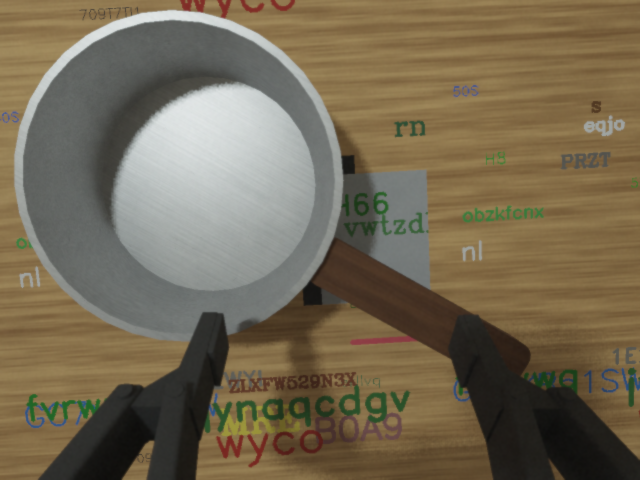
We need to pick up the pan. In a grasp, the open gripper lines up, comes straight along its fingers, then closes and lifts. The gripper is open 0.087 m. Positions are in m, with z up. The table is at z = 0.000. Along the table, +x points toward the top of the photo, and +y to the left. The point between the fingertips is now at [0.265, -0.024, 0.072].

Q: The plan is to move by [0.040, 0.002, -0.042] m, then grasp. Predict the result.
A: It swings in the fingers, since they grip too far from its center of mass.

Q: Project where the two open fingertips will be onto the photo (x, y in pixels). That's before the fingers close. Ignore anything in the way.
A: [240, 221] and [422, 223]

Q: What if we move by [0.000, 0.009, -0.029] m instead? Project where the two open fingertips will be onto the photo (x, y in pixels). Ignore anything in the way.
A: [221, 310] and [412, 311]

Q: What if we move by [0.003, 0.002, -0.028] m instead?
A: [235, 303] and [426, 304]

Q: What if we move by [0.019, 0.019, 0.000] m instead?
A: [175, 282] and [404, 284]

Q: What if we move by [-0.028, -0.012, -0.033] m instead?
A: [268, 365] and [451, 366]

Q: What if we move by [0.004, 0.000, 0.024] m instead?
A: [210, 340] and [476, 342]

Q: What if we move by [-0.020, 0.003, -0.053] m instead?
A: [243, 335] and [410, 336]

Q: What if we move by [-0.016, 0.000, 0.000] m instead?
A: [227, 369] and [451, 371]

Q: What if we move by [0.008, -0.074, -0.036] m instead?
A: [399, 289] and [582, 290]
